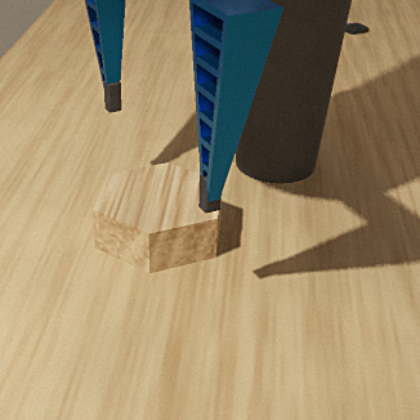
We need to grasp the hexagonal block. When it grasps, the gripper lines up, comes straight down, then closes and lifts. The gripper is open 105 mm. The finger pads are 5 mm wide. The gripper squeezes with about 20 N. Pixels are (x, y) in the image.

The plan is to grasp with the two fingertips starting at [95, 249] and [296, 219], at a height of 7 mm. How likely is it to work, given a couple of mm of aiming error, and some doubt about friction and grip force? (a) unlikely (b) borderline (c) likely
b
